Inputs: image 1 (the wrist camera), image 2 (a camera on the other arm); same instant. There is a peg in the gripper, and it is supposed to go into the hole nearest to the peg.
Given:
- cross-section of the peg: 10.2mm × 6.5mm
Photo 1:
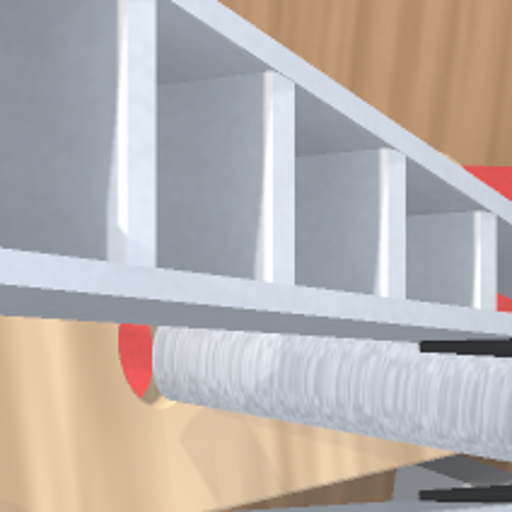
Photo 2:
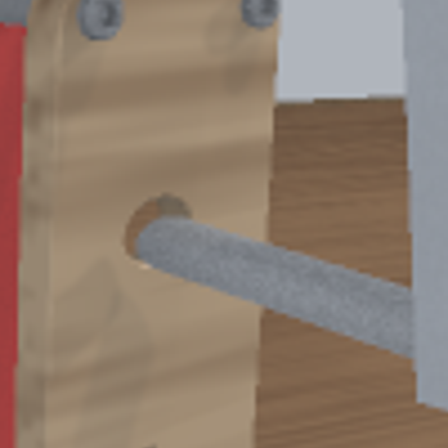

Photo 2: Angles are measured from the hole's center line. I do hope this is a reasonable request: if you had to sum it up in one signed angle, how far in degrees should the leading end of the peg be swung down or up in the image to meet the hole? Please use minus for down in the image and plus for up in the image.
-3°
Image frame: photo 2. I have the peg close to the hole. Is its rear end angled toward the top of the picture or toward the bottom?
Bottom
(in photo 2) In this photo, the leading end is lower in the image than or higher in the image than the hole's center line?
Lower
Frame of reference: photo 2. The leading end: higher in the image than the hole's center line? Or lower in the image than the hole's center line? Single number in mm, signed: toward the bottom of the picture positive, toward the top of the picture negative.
1.0
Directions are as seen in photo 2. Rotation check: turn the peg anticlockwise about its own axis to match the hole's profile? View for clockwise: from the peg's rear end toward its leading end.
Yes
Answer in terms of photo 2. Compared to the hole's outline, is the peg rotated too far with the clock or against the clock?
with
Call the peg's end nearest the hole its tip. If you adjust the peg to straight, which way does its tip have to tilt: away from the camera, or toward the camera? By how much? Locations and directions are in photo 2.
Toward the camera, 8 degrees
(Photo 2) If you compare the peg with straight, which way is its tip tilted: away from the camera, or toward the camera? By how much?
Away from the camera, 8 degrees
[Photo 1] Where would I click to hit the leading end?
(179, 350)
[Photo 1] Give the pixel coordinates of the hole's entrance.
(156, 348)
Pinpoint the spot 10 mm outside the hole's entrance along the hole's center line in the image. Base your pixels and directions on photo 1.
(229, 346)
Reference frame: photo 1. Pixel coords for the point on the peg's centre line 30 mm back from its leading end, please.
(417, 389)
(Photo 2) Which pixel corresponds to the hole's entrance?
(159, 231)
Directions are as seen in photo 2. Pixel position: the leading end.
(169, 243)
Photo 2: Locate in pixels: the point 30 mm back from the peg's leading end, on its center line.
(357, 305)
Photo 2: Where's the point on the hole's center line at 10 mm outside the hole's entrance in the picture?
(225, 247)
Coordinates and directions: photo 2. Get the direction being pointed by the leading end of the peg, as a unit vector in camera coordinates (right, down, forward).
[-0.67, -0.28, 0.68]
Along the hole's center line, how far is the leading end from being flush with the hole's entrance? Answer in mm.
2.1 mm
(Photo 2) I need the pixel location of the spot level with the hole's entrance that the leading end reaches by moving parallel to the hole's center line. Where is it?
(156, 240)
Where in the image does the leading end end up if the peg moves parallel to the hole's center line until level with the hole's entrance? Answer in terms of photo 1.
(164, 351)
